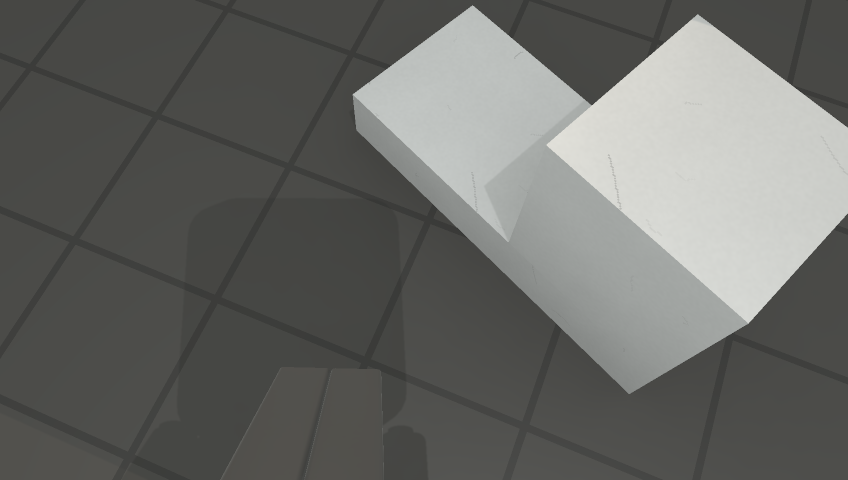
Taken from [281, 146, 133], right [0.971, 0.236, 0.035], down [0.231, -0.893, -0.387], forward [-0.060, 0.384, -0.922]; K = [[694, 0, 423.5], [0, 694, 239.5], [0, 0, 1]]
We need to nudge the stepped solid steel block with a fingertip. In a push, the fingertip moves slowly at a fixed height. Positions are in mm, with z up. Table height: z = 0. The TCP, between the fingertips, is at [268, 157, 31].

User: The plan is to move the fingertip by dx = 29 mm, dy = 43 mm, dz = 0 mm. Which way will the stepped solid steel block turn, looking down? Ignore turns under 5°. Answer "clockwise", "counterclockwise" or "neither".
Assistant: neither

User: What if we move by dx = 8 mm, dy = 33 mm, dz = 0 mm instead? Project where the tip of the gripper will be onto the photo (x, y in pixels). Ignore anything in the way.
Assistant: [439, 235]

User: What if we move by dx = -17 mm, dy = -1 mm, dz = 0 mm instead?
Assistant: [212, 402]

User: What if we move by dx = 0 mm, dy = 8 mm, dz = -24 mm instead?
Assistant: [355, 399]

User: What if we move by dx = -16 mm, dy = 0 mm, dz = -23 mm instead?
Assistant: [255, 422]
